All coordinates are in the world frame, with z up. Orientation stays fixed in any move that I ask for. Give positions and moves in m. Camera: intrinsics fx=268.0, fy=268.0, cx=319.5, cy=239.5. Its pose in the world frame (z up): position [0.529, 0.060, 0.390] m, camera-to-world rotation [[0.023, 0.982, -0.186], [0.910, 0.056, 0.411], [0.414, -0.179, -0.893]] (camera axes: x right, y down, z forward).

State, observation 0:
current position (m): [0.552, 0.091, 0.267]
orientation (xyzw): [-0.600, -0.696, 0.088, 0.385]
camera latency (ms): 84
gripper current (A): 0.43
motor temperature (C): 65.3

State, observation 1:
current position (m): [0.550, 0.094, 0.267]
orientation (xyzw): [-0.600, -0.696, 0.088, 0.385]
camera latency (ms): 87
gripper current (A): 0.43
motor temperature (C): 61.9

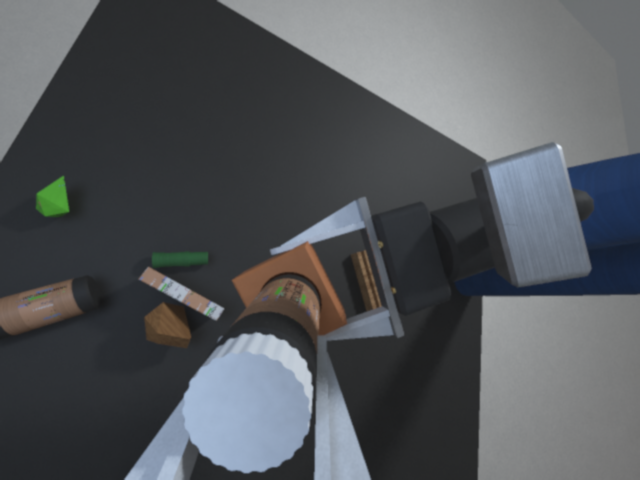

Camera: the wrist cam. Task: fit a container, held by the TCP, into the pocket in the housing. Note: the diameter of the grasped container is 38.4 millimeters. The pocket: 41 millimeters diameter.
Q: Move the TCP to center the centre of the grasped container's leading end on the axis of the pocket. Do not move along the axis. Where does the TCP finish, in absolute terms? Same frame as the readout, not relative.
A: [0.550, 0.094, 0.267]
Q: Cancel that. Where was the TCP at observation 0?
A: [0.552, 0.091, 0.267]
